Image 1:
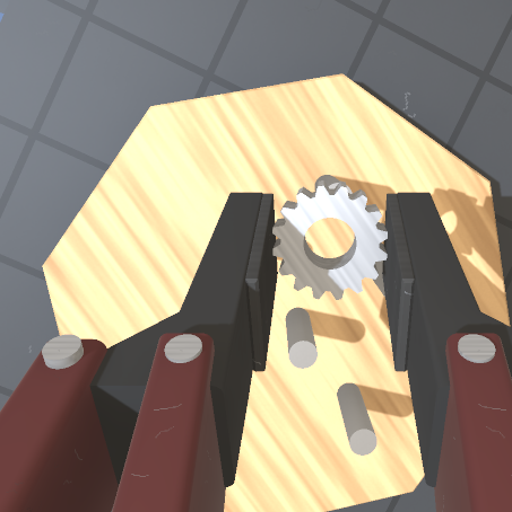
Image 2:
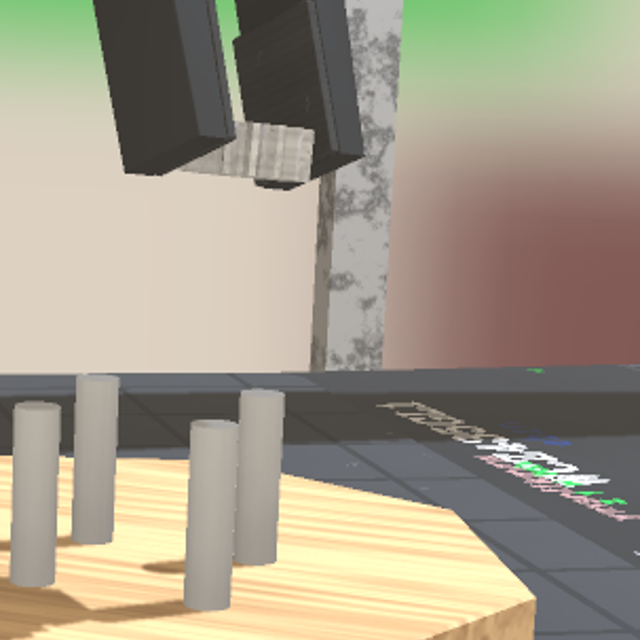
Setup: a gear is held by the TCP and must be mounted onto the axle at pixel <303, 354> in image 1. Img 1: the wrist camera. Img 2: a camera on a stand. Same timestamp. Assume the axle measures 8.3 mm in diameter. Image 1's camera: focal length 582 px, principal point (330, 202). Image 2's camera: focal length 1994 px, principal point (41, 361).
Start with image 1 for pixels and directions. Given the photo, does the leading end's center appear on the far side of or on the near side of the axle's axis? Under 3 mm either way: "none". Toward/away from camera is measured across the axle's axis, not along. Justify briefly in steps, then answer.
Image 1: leading end at (329, 234), axle at (303, 354)
Image 2: leading end at (243, 176), axle at (97, 377)
Let g be the gap along the axis, d the offset away from image 1's camera, and s the offset to the right in image 1
s ≈ 13.6 mm
In image 1 it looks -23.0 mm out along the axis: 0.37 g + 0.92 d - 0.1 s = -23.0
In image 2 it looks 35.6 mm out along the axis: 0.98 g + 0.11 d - 0.14 s = 35.6
Solving: g = 42.8 mm, d = -40.8 mm
Answer: Near side
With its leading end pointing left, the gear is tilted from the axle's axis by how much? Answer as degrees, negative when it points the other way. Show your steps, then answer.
Leading end at (329, 234)
10 mm back along its center line: (329, 245)
If it were straight, that would be at (335, 243)
The difference has a component of 5.7 px left
At about 5.23 px/mm, that's 5.7 / 5.23 = 1.1 mm
Its rear end leans asin(1.1 / 10) = 6° that way, so its leading end points right
Answer: -6
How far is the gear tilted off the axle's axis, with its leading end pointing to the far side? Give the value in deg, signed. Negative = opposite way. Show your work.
If it were straight, the gear would be seen about 12° from end-on
It's seen about 12° from end-on
Its rear end leans 12 - 12 = 0°
Answer: 0
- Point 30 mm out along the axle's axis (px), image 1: (310, 402)
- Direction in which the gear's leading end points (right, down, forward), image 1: [0.00, -0.15, 0.99]
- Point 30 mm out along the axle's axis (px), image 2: (103, 223)
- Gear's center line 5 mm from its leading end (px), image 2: (246, 147)
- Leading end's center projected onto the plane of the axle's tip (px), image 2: (232, 417)
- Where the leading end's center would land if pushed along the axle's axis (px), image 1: (314, 208)
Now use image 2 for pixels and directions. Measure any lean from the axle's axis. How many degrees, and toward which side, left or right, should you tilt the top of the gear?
3 degrees, left
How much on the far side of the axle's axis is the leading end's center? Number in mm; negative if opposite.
-34.5
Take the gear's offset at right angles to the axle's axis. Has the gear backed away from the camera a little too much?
No
